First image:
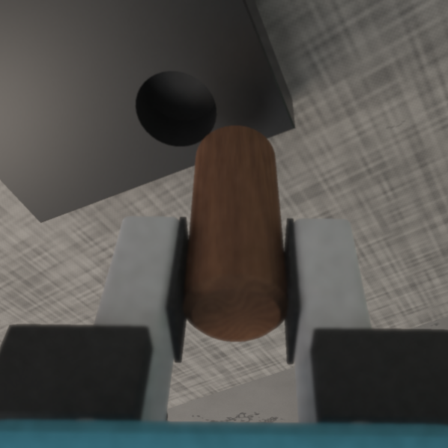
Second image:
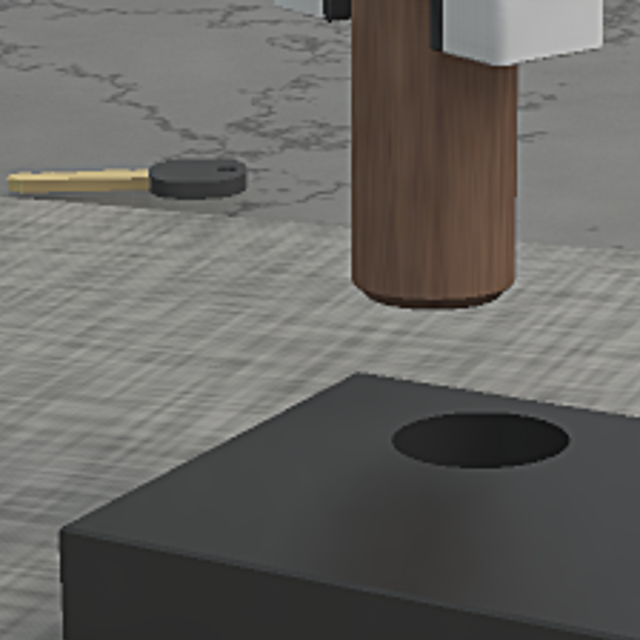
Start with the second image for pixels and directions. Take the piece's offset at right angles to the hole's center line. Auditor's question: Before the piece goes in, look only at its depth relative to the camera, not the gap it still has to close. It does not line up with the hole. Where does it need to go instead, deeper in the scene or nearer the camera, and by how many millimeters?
Nearer the camera, 17.8 mm

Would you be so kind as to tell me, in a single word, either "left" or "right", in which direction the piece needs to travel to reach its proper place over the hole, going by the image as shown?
right

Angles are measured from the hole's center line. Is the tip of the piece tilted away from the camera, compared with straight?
No

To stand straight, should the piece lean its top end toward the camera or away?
toward

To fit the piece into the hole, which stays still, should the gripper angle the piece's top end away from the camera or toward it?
Angle the top end 2 degrees toward the camera.
